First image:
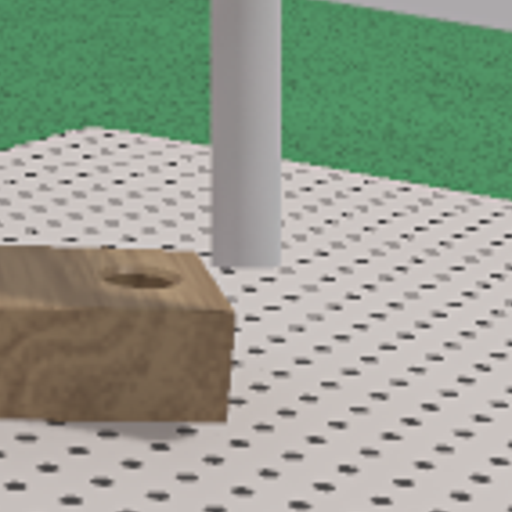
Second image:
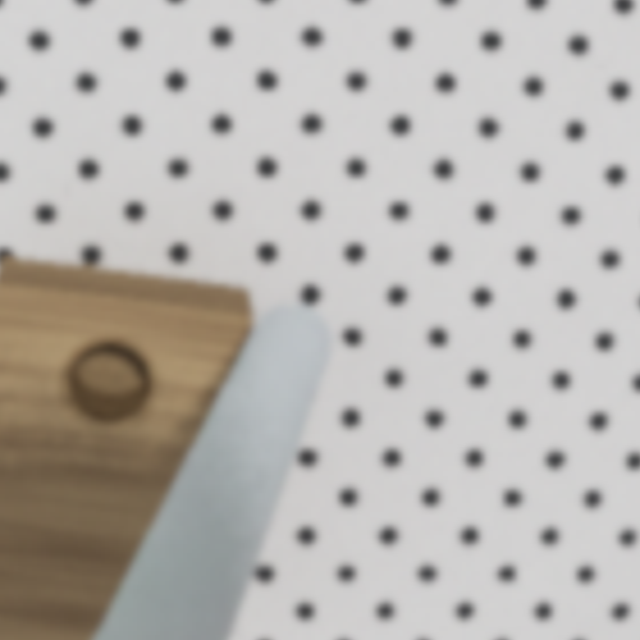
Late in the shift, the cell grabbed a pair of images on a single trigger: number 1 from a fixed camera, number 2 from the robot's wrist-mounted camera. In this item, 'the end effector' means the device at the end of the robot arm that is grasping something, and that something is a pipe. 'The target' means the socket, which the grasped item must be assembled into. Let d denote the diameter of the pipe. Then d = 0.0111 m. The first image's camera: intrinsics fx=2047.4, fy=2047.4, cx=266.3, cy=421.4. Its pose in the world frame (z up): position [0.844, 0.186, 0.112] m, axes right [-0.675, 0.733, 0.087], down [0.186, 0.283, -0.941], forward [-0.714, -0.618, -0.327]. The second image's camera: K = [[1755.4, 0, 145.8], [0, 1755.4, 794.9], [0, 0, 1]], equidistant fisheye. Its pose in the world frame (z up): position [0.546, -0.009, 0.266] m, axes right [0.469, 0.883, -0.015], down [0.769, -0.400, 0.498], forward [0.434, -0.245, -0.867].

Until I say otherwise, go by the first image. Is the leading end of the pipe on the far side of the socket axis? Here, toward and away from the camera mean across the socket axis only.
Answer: No
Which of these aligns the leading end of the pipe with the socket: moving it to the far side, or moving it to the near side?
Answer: Far side
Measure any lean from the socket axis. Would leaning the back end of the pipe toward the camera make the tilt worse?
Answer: No
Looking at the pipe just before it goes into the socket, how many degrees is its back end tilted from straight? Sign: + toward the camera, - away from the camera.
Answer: -9°
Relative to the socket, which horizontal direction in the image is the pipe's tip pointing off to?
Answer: Right
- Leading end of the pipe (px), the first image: [245, 265]
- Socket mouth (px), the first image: [139, 276]
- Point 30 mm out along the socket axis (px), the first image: [152, 101]
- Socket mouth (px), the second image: [109, 385]
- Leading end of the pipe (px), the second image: [292, 341]
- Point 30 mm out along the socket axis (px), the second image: [101, 451]
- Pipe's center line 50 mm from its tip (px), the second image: [240, 462]
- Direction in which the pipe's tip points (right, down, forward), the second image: [0.19, -0.51, 0.84]
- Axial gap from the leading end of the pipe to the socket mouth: 9.1 mm
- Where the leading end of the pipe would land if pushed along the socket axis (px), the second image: [288, 325]
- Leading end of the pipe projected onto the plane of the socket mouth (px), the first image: [240, 320]
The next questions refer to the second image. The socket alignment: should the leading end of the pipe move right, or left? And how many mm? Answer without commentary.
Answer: Left, 26.3 mm
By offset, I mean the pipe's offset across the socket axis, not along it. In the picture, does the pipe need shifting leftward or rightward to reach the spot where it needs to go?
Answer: It needs shifting leftward.
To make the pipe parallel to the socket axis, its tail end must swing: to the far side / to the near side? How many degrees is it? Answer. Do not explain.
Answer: Near side, 1 degree
